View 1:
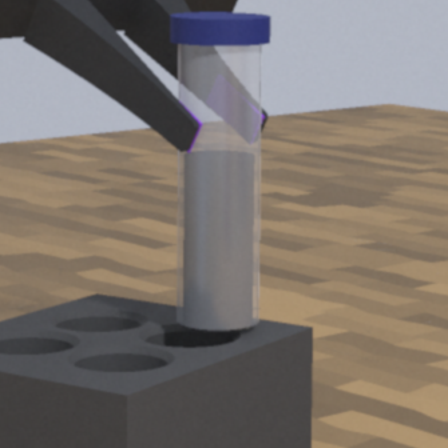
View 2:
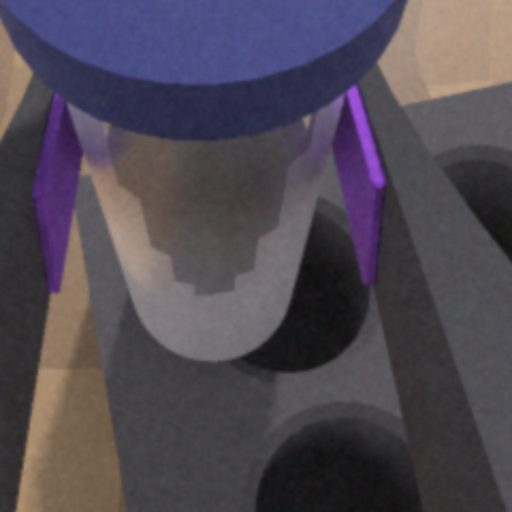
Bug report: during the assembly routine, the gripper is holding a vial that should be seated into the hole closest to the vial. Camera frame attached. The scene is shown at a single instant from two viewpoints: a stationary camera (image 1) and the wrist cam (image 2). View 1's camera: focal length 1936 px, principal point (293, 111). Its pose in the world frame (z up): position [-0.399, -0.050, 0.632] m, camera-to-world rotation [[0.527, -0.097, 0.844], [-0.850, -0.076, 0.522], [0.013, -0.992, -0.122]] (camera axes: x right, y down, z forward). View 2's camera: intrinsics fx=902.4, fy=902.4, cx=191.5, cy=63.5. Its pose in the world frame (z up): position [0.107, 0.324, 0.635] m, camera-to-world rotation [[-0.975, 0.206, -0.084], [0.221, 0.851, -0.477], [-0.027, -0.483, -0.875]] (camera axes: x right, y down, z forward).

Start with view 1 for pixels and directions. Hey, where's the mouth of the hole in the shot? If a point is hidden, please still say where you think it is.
(189, 335)

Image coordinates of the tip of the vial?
(217, 323)

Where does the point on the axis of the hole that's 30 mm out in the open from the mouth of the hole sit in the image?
(190, 240)

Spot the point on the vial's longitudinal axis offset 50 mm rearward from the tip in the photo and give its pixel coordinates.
(219, 167)

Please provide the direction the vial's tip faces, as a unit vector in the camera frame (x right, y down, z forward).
[-0.01, 0.99, 0.12]

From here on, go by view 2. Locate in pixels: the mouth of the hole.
(285, 281)

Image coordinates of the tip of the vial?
(211, 279)

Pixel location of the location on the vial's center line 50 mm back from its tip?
(207, 158)

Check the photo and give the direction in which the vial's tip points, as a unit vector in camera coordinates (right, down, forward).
[0.03, 0.48, 0.88]

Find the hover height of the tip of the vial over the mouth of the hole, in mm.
1.8 mm

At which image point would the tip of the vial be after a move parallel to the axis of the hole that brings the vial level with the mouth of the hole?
(211, 282)

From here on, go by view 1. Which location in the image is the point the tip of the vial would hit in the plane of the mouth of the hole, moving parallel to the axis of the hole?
(217, 329)

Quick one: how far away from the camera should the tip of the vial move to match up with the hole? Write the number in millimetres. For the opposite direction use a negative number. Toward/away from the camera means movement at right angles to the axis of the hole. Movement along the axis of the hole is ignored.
-8.3

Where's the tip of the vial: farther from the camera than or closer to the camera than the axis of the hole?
farther

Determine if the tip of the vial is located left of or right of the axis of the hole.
right

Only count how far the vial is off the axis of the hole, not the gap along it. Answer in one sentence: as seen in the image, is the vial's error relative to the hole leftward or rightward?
Its error is rightward.

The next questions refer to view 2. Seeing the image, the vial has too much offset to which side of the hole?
The left

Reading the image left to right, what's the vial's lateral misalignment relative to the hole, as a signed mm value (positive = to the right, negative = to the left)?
-12.0 mm
